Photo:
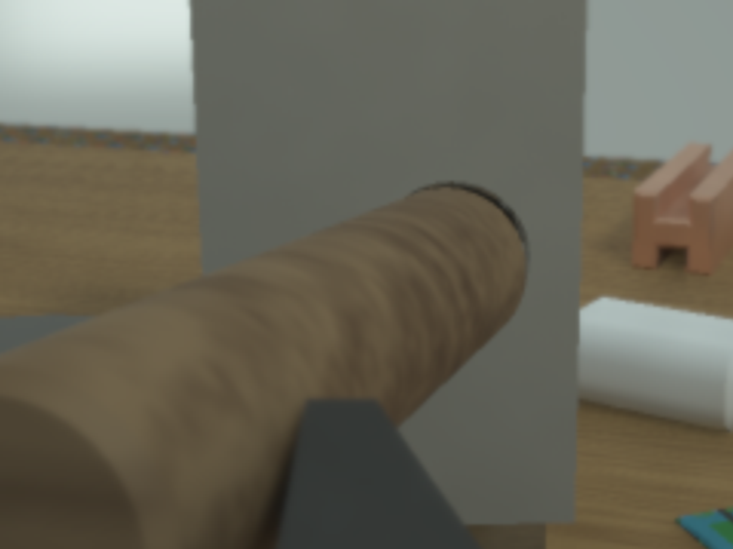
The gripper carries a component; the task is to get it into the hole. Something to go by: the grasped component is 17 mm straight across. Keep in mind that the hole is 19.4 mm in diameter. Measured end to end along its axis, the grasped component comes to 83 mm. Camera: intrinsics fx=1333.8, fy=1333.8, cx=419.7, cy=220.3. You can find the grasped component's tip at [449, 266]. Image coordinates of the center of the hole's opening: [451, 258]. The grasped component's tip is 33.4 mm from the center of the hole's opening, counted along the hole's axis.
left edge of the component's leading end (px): [382, 263]
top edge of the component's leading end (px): [451, 197]
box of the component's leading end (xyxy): [383, 197, 517, 335]
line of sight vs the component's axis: 17°
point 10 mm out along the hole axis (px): [453, 280]
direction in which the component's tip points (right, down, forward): [0.27, -0.13, 0.95]
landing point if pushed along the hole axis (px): [443, 195]
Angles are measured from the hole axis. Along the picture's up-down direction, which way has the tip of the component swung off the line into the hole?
Downward
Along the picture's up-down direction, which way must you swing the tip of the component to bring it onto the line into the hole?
Upward
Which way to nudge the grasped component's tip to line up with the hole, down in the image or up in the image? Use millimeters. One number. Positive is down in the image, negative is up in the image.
9
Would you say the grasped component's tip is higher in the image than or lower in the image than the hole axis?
higher
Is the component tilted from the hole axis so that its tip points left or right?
right
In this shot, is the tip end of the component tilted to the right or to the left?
It's tilted to the right.
